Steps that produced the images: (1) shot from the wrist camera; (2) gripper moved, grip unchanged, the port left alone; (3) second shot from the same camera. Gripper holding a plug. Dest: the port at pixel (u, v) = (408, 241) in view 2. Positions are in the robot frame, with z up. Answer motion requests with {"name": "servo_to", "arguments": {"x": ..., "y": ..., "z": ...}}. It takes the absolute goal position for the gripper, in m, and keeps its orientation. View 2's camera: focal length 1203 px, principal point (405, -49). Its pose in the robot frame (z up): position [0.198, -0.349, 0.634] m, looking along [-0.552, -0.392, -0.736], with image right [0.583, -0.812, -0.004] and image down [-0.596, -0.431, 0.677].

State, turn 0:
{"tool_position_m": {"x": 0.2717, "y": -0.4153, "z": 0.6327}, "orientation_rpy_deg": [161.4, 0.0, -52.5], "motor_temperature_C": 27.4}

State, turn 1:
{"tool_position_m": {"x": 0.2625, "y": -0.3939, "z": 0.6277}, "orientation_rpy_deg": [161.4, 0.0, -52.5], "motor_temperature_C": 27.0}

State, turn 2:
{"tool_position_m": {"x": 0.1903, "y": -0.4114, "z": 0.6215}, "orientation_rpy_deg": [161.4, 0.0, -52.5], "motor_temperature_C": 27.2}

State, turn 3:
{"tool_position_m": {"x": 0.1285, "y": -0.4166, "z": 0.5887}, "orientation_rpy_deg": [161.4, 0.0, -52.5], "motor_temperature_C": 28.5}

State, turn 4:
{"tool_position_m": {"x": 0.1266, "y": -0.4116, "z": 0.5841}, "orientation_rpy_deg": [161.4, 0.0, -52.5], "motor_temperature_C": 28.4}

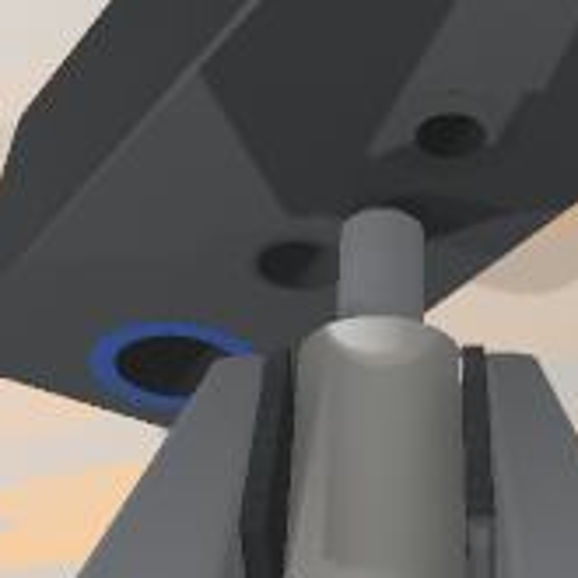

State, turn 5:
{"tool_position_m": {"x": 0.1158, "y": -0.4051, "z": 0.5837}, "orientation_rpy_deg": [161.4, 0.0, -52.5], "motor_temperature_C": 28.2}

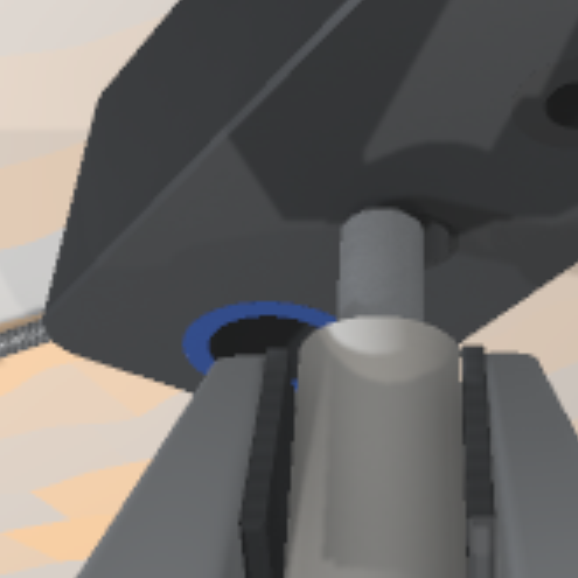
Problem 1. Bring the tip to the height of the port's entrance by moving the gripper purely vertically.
{"name": "servo_to", "arguments": {"x": 0.1158, "y": -0.4051, "z": 0.5826}}
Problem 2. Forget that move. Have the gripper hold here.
{"name": "servo_to", "arguments": {"x": 0.1158, "y": -0.4051, "z": 0.5837}}
